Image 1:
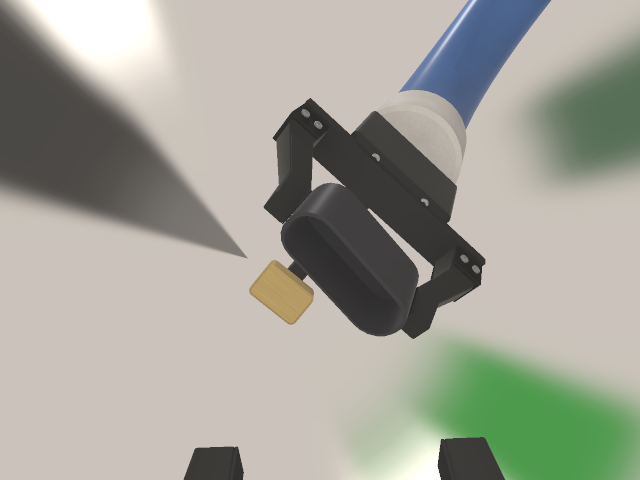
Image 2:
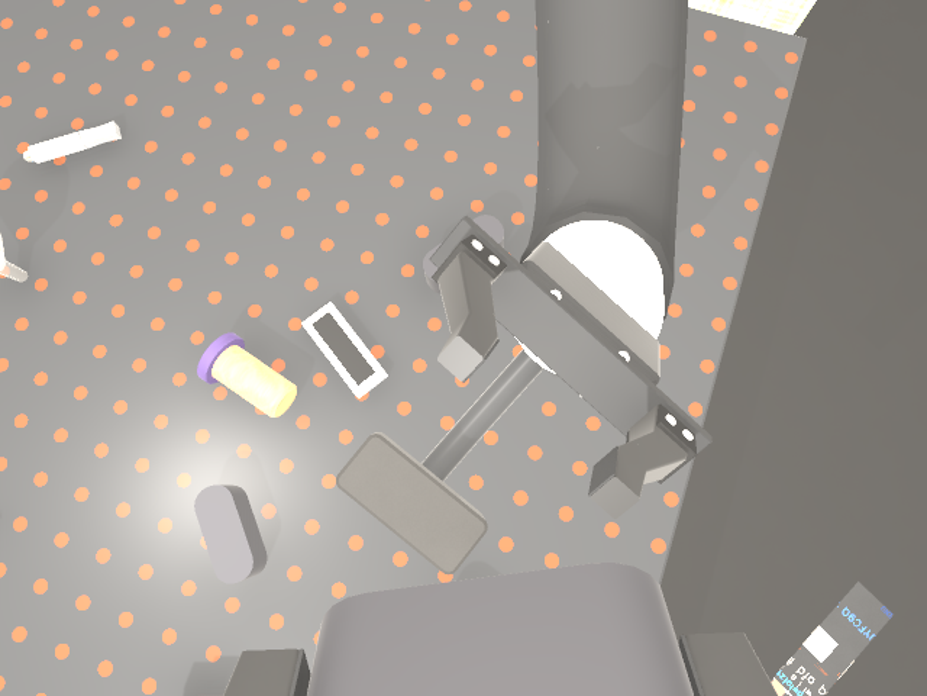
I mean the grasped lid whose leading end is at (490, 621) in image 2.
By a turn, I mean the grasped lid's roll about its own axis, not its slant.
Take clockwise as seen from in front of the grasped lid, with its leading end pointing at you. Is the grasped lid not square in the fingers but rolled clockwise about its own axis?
yes
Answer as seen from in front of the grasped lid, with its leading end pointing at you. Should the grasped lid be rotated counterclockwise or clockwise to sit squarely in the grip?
counterclockwise
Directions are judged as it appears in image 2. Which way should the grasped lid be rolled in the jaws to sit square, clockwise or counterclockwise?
clockwise
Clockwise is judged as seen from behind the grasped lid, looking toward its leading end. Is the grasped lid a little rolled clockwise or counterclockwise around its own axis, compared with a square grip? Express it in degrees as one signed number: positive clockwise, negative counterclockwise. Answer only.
-8
